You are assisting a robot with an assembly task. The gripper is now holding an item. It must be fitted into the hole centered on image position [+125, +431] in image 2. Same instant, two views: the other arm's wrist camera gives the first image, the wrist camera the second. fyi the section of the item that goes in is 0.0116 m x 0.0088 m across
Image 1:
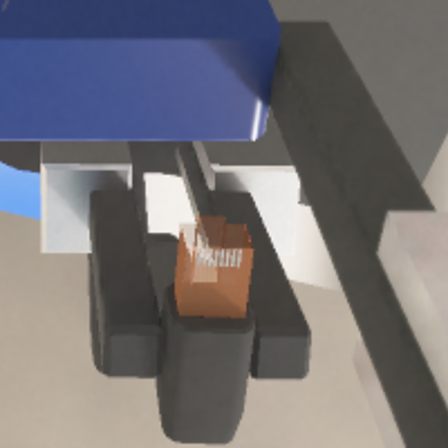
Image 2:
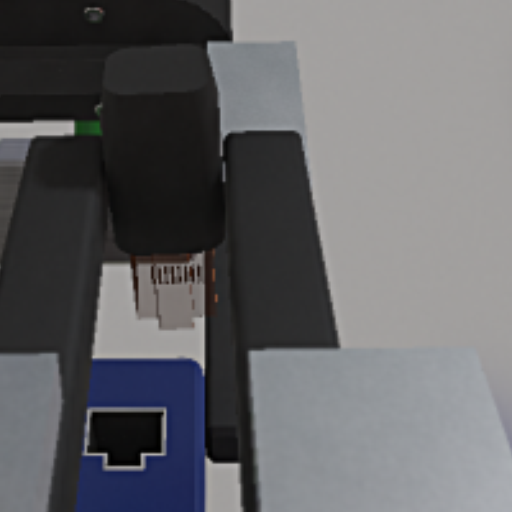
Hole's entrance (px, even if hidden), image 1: x=171, y=89
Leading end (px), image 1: x=216, y=234
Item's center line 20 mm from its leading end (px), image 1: x=206, y=327
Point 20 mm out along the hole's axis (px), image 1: x=163, y=179
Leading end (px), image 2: x=176, y=302
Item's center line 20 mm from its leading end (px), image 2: x=167, y=197
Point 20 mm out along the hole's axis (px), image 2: x=116, y=363
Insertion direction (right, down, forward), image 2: [0.03, 0.78, 0.63]
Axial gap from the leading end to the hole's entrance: 0.0275 m
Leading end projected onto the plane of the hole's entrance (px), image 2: x=182, y=399
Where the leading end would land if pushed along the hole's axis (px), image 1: x=233, y=111

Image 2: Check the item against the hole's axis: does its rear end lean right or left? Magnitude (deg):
Left, 1°

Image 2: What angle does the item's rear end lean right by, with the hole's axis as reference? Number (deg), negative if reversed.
-1

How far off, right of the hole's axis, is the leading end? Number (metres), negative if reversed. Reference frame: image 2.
0.0098

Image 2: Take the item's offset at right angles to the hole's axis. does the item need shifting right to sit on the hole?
no

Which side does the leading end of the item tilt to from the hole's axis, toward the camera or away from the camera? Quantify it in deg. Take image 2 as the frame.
Toward, 10°

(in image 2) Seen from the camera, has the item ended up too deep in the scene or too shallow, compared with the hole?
Too deep

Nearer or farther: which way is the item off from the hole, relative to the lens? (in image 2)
Farther
